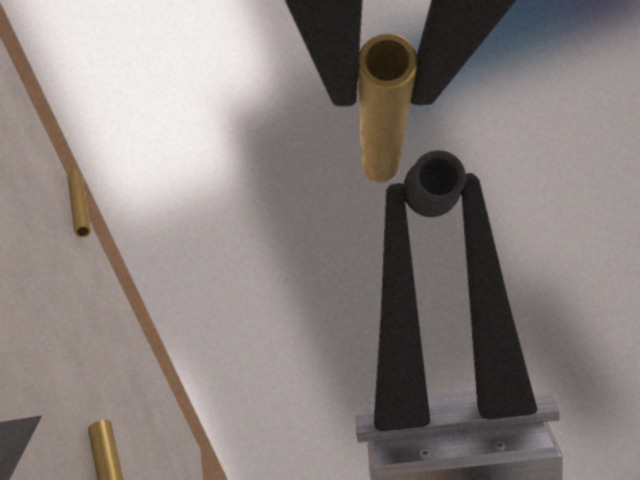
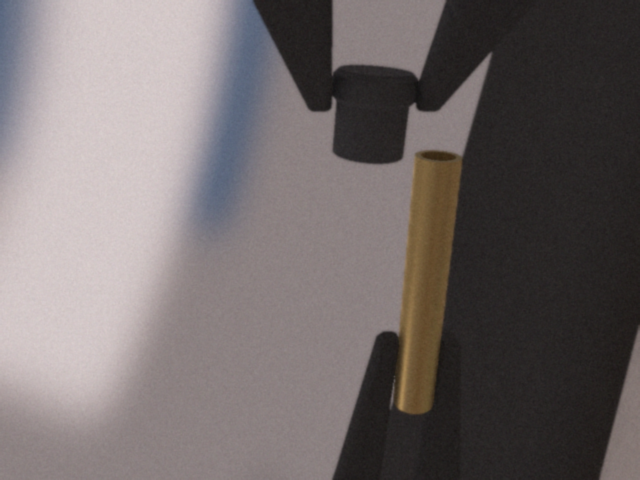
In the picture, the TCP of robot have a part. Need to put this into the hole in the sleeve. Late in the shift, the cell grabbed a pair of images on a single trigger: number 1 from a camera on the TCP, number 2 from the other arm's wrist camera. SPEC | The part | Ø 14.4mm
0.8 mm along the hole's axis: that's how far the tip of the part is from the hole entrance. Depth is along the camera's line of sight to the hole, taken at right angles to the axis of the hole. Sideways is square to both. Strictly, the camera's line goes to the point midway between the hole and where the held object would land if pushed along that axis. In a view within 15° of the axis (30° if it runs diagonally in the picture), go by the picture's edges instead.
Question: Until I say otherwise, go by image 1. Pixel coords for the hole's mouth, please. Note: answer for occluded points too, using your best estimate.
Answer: [439, 175]
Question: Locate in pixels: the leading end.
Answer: [380, 164]
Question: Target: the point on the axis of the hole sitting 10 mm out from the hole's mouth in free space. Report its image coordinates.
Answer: [443, 168]
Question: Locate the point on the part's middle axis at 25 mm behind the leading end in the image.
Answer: [381, 144]
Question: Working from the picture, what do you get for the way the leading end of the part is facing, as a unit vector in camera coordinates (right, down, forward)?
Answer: [0.07, 0.17, 0.98]
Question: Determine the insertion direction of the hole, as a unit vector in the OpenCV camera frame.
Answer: [0.03, 0.17, 0.98]
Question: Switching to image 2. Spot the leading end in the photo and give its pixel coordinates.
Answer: [438, 156]
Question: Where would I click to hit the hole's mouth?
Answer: [367, 154]
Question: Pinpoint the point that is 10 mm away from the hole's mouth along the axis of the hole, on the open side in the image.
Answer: [364, 187]
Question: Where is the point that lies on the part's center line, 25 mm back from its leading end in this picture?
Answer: [430, 232]
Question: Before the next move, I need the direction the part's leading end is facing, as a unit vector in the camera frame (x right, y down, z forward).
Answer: [0.03, -0.92, -0.38]
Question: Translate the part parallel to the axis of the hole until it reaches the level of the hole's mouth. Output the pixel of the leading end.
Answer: [438, 153]
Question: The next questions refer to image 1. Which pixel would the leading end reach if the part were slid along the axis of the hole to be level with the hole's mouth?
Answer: [379, 165]
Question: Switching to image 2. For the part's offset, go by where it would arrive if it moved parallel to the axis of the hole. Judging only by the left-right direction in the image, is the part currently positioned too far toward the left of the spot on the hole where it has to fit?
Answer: No
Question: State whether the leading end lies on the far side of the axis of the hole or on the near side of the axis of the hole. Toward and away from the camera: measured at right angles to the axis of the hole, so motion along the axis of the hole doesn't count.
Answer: far side
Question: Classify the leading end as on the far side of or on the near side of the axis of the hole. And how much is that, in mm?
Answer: 10 mm to the far side
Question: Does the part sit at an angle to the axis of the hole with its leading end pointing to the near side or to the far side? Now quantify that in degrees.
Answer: 0.4° to the near side
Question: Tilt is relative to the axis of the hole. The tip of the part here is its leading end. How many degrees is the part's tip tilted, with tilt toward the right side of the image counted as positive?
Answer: -2.4°
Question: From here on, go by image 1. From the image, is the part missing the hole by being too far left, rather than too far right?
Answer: Yes
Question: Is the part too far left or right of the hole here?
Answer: left
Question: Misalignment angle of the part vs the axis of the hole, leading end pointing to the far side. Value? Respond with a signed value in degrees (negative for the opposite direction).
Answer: +1.2
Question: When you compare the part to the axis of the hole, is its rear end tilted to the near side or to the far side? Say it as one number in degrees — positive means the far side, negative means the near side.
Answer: -1.2
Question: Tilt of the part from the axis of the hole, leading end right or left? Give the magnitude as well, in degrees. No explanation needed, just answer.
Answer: 2.1° right
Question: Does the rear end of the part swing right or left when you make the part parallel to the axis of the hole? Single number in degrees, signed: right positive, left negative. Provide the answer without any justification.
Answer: +2.1
